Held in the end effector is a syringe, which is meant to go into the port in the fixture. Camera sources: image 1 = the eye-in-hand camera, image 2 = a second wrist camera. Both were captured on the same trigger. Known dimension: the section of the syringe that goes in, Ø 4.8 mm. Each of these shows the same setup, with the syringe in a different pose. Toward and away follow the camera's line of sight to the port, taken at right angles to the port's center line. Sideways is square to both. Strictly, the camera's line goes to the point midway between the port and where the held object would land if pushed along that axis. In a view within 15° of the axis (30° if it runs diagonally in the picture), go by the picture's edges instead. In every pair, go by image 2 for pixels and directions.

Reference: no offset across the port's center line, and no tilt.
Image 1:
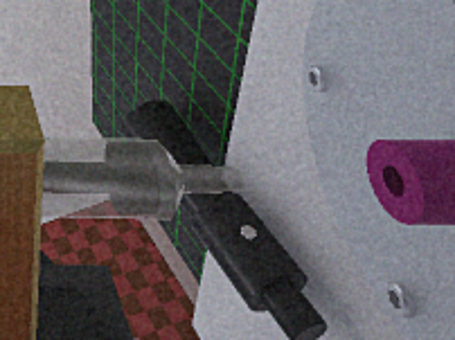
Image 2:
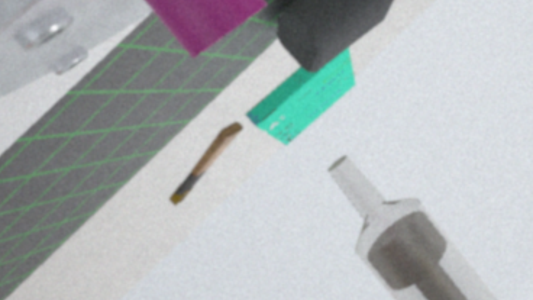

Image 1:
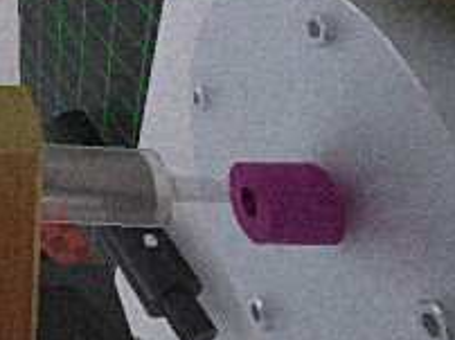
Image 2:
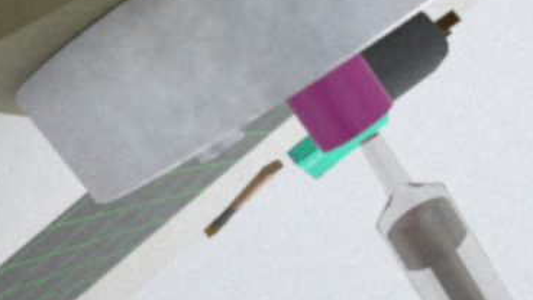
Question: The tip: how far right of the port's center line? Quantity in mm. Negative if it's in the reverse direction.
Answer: 0.5

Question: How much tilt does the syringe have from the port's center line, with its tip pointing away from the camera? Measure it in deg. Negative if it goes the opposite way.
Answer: -1

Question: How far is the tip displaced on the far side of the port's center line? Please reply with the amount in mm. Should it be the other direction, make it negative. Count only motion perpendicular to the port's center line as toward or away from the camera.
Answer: 2.0

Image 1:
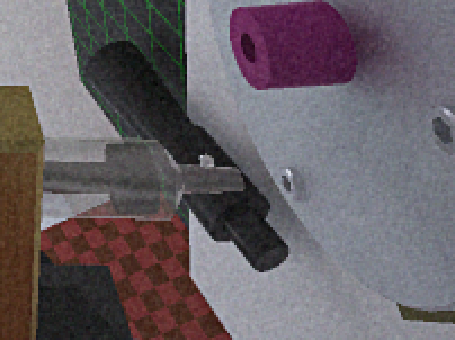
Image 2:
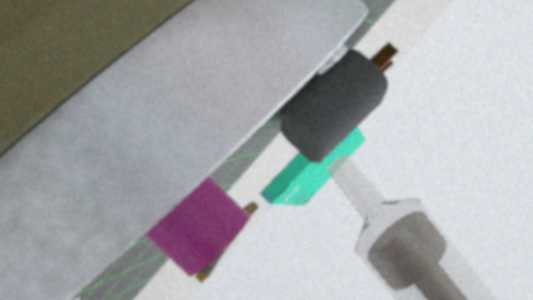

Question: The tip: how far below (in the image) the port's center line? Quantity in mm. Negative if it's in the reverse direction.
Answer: -22.0

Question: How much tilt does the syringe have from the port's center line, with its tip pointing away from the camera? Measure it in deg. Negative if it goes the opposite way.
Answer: -3

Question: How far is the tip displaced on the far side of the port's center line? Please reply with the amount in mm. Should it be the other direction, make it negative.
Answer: -16.0

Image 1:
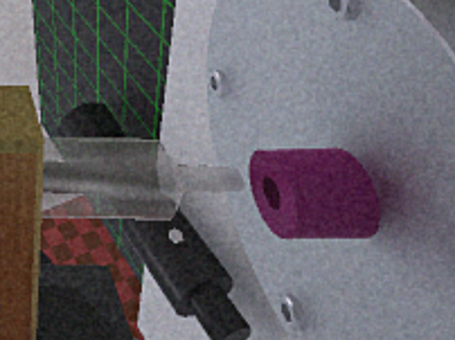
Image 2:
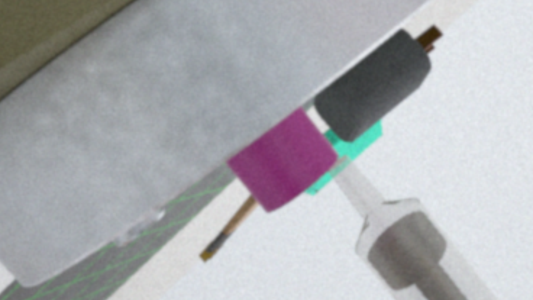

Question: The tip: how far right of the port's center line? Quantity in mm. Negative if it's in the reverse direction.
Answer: 5.9

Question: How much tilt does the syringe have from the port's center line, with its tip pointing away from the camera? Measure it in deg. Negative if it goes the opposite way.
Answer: -2

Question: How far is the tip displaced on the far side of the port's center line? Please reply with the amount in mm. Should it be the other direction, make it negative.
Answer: 4.0
